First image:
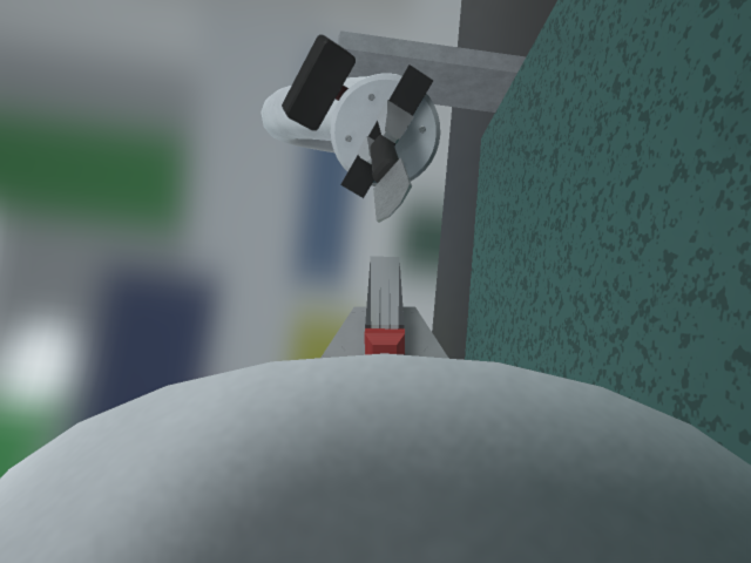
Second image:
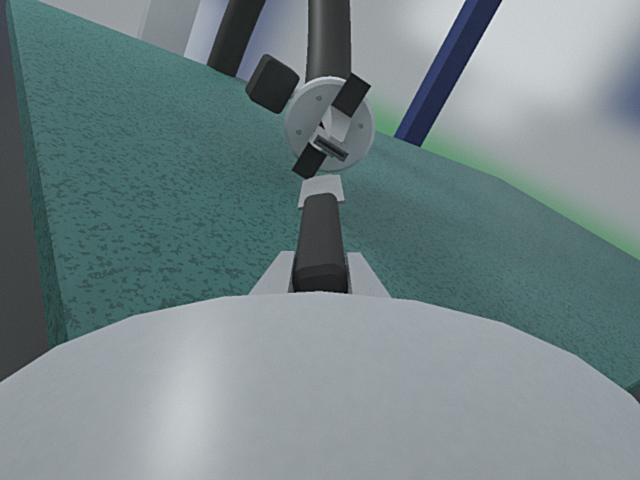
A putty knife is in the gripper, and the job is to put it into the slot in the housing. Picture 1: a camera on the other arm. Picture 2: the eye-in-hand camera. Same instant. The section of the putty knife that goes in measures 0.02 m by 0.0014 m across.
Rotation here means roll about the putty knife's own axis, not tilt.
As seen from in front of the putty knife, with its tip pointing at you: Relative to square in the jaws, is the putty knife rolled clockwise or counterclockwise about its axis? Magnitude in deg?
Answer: clockwise, 11°
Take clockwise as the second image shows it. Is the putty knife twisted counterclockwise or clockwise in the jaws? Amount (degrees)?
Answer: counterclockwise, 11°
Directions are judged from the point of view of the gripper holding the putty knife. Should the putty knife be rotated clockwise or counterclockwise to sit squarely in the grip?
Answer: clockwise
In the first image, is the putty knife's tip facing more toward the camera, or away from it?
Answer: toward
